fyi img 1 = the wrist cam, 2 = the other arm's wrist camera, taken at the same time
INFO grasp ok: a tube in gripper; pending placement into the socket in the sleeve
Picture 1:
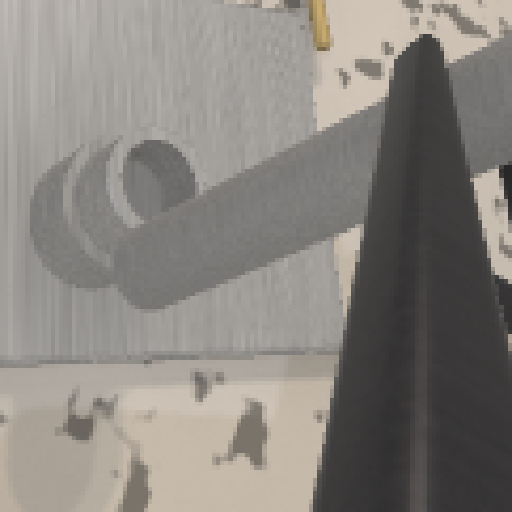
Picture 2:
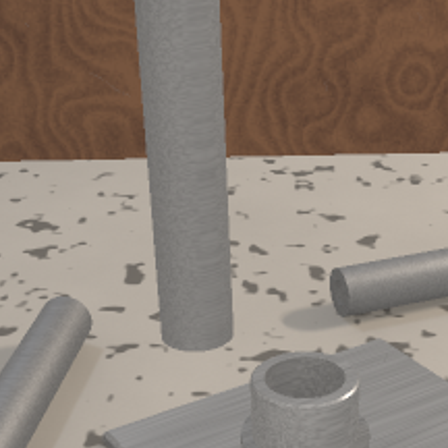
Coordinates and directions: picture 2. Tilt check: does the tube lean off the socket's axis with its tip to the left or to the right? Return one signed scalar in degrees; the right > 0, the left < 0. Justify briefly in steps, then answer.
Tip at [197, 334]
50 mm back along its center line: [178, 31]
If it were straight, that would be at [178, 31]
The difference has a component of 0.0 px to the right
At about 6.9 px/mm, that's 0.0 / 6.9 = 0.0 mm
Its back end leans asin(0.0 / 50) = 0° that way
=> 0

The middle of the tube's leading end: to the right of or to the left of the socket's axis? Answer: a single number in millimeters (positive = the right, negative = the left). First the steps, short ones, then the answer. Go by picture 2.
Tip at [197, 334], socket at [304, 377]
Gap along the axis ≈ 9.4 mm
Pushed straight in, it lands at [200, 382]
Its miss has a component of 104.4 px to the left
Scale that way ≈ 5.78 px/mm
Offset = 104.4 / 5.78 = 18.1 mm
=> -18.1

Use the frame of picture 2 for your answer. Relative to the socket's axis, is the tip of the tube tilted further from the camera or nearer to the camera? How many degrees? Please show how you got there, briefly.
If it were straight, the tube would be seen about 62° from end-on
It's seen about 62° from end-on
Its back end leans 62 - 62 = 0°
=> 0°
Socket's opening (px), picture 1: [159, 181]
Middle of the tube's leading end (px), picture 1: [148, 267]
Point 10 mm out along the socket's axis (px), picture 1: [192, 163]
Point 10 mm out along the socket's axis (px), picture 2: [304, 326]
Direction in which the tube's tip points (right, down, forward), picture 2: [0.01, 0.86, 0.50]
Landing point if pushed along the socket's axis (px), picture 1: [117, 282]
